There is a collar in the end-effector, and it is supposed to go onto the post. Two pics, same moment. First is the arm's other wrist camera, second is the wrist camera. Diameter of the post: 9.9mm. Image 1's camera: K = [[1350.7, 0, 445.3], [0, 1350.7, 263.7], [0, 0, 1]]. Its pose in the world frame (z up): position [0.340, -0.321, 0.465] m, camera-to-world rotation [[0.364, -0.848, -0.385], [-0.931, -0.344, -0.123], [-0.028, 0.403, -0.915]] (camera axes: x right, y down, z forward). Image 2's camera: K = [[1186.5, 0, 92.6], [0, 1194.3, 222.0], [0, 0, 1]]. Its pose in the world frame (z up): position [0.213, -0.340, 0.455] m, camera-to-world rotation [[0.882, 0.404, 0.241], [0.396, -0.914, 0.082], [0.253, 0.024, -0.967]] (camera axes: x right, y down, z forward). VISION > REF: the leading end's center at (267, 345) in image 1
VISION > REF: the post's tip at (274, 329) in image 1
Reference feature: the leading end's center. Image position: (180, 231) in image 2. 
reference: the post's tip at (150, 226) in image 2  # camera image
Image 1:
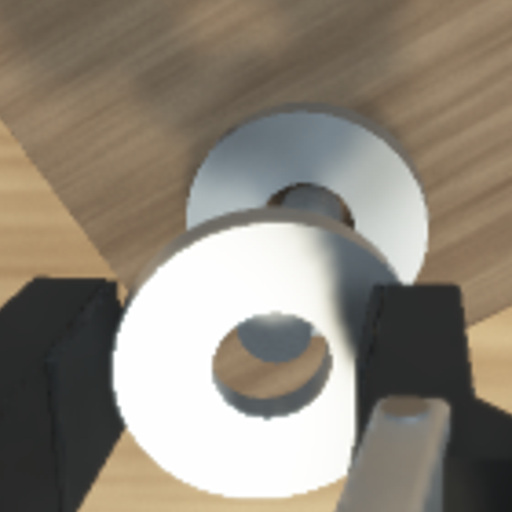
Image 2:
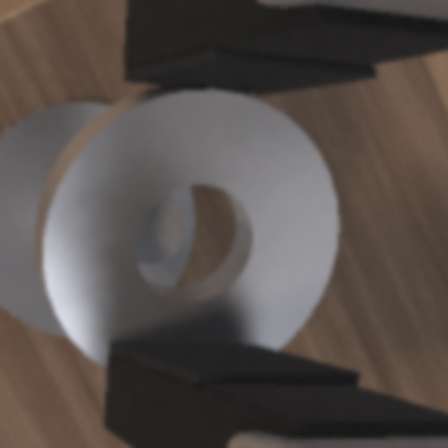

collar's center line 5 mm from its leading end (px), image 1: (271, 364)
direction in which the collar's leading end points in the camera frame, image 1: [-0.22, -0.39, 0.89]
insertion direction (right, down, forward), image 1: [0.03, -0.40, 0.91]
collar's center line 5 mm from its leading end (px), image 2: (193, 242)
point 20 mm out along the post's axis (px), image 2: (202, 230)
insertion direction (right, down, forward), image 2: [-0.25, -0.02, 0.97]
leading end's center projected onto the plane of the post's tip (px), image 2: (161, 229)
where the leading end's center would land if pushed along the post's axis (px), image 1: (276, 318)

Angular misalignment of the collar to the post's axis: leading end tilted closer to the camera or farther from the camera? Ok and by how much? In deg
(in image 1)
farther, 5°

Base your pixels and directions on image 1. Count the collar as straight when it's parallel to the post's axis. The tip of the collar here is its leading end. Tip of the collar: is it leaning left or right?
Left.

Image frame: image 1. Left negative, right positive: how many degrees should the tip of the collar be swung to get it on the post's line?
14°

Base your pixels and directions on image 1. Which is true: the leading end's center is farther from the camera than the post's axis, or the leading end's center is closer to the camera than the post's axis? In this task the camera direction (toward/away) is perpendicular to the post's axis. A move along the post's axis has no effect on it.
closer

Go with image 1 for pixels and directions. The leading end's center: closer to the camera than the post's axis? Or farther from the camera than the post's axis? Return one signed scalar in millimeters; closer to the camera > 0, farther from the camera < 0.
+1.6
